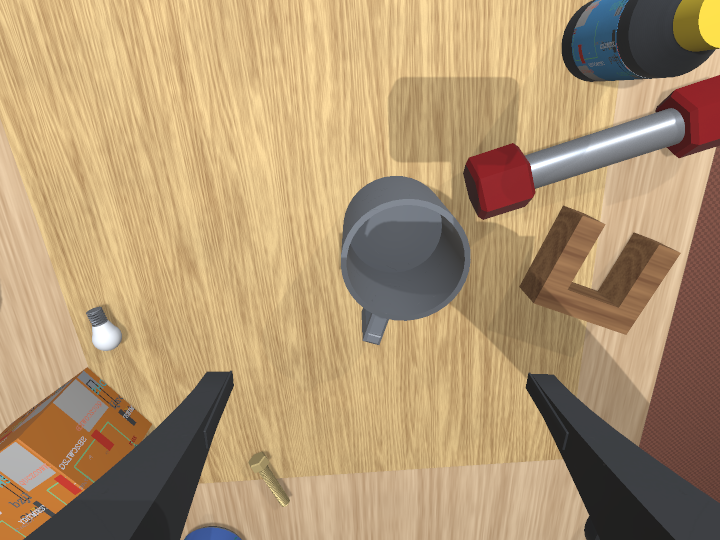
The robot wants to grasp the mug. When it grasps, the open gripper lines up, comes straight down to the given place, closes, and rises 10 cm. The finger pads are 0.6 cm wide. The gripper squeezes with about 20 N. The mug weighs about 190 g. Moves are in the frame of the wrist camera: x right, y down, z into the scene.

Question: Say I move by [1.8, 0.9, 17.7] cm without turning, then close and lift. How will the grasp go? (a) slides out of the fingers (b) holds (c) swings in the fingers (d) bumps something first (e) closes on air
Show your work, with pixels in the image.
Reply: Open fingertips: [330, 329] and [458, 330]
Their height above the table: 4.9 cm
Way in: clear.
The fingers overlap it by 1.6 cm from their tips.
Width at the pads: 1.2 cm
Once gripped, the pads press on it about 5° from head-on.
Weight: about 190 g
Center of mass: [395, 248], 5.8 cm horizontally from the middle of where it's gripped
The pads can hold that.
Answer: b
